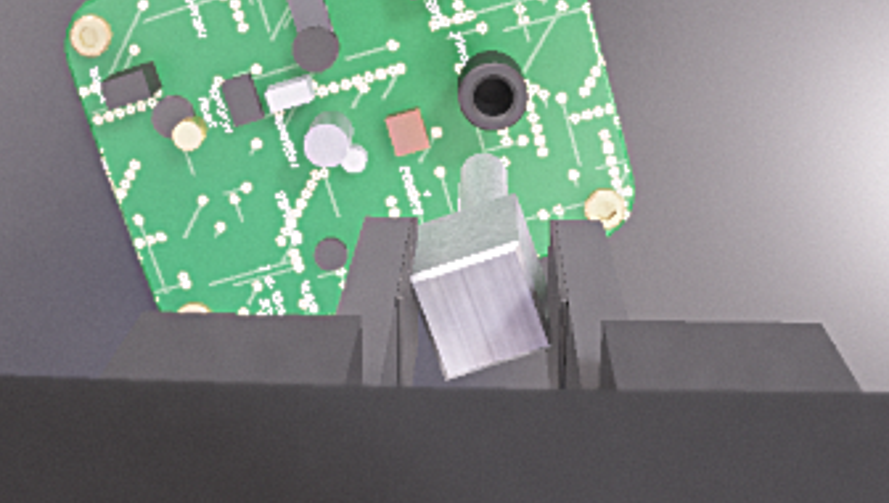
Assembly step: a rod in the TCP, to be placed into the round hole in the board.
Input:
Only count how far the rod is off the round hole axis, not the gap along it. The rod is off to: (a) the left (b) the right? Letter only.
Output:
a

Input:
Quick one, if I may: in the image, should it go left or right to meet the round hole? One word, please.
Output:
right

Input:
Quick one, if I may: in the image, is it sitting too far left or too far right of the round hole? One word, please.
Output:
left

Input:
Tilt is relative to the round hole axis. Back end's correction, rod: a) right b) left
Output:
a

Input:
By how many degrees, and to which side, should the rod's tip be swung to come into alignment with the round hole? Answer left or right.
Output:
2 degrees, left

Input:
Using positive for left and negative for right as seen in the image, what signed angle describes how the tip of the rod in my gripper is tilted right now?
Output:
-2°

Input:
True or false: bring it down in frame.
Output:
False

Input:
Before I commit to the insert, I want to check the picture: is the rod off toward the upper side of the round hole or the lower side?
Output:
It's off toward the lower side in the picture.
